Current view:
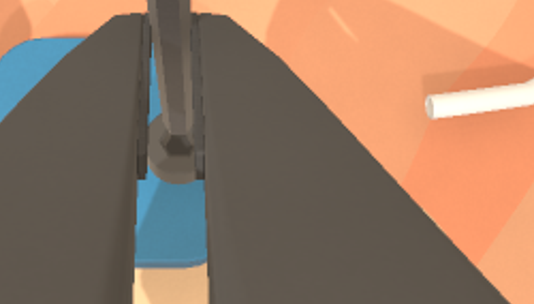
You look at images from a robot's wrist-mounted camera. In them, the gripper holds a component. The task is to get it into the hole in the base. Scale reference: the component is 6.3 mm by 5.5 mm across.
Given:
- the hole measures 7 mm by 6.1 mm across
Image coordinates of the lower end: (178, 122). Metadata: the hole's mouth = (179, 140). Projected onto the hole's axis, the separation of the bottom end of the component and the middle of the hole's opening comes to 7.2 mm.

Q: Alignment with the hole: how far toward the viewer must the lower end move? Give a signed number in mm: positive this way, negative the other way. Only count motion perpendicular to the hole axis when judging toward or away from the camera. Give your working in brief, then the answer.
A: Lower end at (178, 122), hole at (179, 140)
Gap along the axis ≈ 7.2 mm
Pushed straight in, it lands at (178, 133)
Its miss has a component of 7.6 px away from the viewer
Scale that way ≈ 4.6 px/mm
Offset = 7.6 / 4.6 = 1.7 mm
=> 1.7
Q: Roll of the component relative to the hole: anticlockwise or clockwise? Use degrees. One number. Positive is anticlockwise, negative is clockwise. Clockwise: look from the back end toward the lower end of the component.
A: 0
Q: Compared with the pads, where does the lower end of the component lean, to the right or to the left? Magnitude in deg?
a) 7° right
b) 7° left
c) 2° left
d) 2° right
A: d
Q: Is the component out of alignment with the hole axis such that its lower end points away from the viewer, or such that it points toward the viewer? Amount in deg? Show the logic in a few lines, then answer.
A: If it were straight, the component would be seen about 18° from end-on
It's seen about 19° from end-on
Its back end leans 19 - 18 = 1° away from the viewer, so its lower end points toward the viewer
=> 1° toward
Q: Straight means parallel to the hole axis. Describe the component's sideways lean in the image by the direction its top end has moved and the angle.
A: Left, 2°
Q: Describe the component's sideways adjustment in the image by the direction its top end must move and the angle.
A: Right, 2°
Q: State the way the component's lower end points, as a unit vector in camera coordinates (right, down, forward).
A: [0.04, 0.45, 0.89]
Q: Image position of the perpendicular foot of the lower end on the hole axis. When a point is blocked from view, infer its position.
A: (179, 130)
